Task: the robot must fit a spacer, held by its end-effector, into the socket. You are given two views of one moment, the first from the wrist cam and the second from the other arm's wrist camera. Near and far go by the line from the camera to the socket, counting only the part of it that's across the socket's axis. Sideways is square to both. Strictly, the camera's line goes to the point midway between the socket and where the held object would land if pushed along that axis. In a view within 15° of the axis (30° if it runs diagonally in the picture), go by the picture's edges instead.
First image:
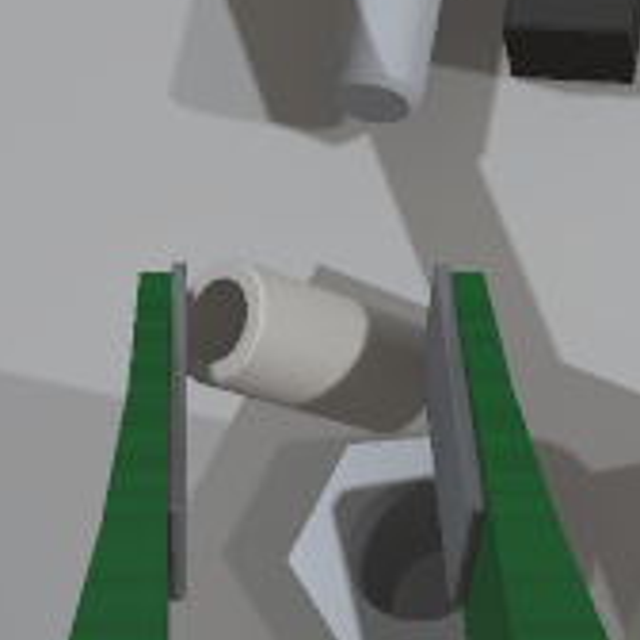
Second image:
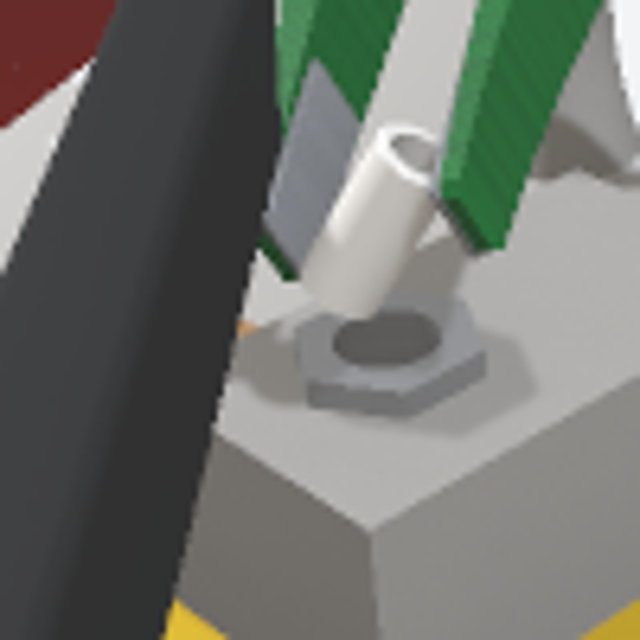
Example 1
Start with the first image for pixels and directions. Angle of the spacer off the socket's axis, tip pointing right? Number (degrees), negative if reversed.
30
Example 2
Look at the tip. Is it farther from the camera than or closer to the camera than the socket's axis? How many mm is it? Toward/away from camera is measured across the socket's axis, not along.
farther, 9.0 mm
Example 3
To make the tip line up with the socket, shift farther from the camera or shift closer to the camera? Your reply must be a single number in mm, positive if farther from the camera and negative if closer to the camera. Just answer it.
-9.0
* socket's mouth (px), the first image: (419, 549)
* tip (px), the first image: (390, 375)
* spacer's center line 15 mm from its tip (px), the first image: (244, 329)
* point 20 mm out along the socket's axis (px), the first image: (374, 470)
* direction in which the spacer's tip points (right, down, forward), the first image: [0.74, 0.20, 0.65]
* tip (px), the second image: (339, 287)
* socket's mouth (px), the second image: (387, 338)
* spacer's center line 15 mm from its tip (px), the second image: (407, 173)
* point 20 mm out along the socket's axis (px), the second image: (370, 164)
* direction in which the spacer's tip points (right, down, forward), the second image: [-0.47, 0.75, 0.47]
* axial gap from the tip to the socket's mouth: 11.8 mm
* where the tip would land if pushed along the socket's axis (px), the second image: (351, 391)
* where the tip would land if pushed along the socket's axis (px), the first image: (415, 428)
